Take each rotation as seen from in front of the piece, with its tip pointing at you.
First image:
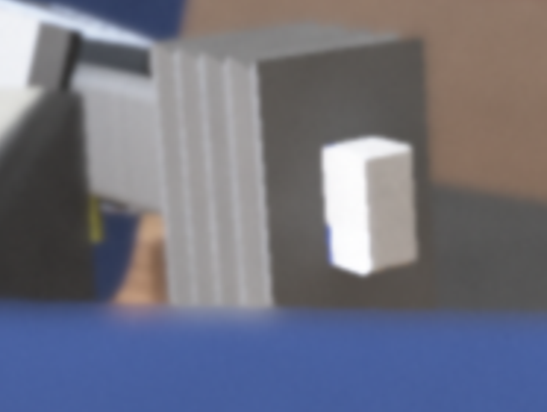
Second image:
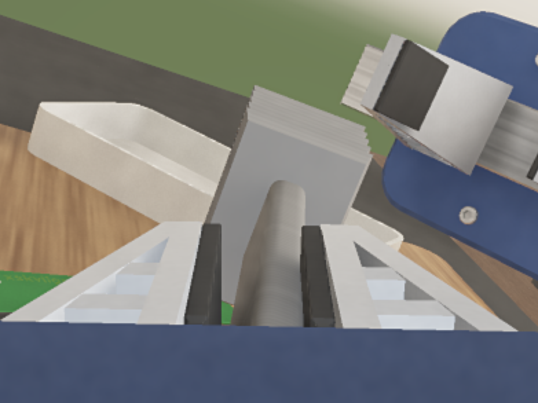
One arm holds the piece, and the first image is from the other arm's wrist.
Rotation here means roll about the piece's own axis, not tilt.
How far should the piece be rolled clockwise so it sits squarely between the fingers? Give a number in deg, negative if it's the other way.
+19.1

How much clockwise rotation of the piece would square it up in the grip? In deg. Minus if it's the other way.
+19.1
